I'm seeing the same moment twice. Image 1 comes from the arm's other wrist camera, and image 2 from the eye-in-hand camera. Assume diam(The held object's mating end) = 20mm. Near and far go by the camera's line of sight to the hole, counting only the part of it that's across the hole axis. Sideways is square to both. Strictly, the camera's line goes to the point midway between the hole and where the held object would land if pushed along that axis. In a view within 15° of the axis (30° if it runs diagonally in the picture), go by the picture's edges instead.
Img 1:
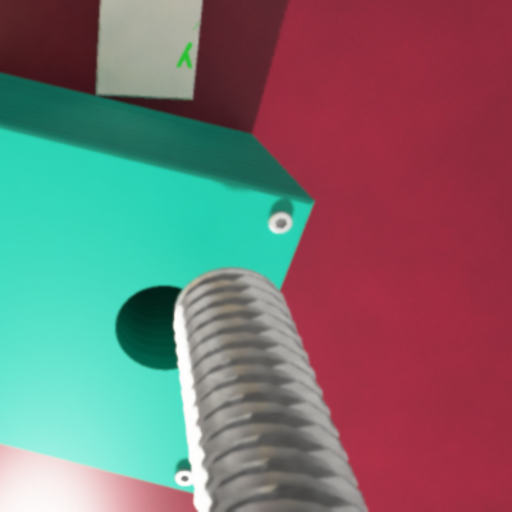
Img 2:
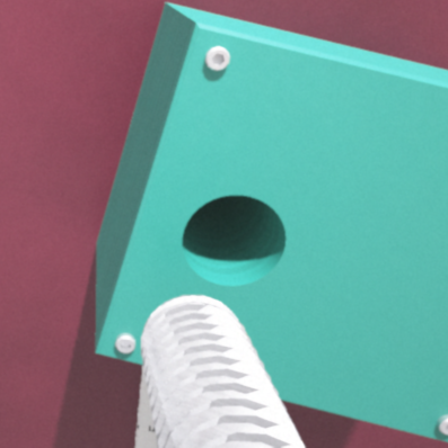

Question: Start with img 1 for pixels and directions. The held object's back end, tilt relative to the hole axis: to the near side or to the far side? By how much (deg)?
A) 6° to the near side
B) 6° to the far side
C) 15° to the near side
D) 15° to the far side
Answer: B

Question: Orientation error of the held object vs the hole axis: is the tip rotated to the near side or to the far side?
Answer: near side

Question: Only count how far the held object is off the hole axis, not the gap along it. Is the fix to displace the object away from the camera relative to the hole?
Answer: Yes

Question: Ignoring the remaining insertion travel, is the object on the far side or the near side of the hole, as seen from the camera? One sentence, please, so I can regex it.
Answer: It is on the near side.

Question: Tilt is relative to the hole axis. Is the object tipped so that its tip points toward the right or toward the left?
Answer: Its tip points toward the right.

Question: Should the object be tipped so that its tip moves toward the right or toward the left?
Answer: Its tip should move toward the left.

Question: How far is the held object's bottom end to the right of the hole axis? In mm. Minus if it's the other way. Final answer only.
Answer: 13.1

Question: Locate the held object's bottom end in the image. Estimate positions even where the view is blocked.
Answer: (228, 309)

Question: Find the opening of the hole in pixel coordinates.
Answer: (164, 328)

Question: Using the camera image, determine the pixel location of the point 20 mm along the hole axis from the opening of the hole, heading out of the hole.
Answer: (173, 395)

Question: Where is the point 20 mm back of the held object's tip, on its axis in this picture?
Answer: (251, 399)

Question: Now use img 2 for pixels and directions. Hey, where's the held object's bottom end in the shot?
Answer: (191, 340)

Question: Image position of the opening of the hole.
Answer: (233, 241)

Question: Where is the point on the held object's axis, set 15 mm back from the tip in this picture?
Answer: (209, 392)

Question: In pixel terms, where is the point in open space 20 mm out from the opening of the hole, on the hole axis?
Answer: (261, 299)

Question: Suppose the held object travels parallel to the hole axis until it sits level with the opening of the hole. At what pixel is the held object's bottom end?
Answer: (181, 298)

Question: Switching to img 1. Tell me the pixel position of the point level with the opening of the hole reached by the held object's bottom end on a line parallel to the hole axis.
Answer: (215, 271)
